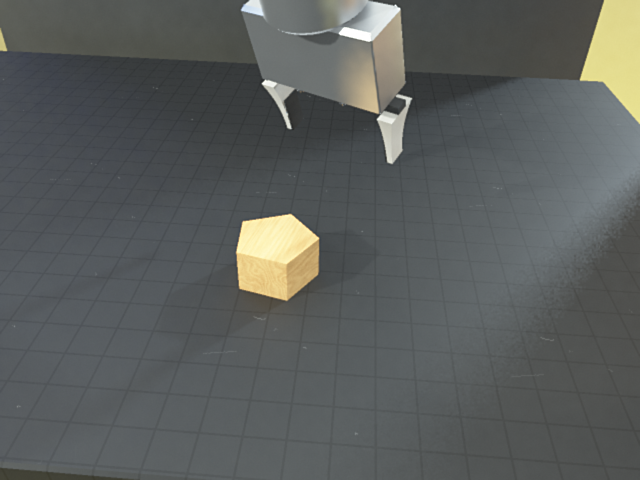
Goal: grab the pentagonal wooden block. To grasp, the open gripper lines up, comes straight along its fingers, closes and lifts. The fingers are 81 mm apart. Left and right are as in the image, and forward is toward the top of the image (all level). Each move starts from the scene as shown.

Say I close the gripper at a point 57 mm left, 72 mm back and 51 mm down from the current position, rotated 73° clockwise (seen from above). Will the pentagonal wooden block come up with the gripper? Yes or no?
Yes

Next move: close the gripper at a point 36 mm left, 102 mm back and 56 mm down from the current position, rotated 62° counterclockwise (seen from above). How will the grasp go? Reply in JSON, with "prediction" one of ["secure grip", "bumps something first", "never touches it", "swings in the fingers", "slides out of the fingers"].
{"prediction": "slides out of the fingers"}

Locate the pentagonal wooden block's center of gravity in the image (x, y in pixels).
(275, 255)

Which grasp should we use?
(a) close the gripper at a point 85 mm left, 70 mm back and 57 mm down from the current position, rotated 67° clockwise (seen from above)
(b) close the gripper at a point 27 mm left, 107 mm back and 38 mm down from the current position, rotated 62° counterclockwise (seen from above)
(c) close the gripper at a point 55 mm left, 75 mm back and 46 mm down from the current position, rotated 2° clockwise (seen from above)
(c)

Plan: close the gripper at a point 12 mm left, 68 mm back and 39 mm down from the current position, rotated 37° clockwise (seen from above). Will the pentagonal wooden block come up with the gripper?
No.

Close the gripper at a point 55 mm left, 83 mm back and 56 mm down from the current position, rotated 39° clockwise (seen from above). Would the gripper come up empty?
No
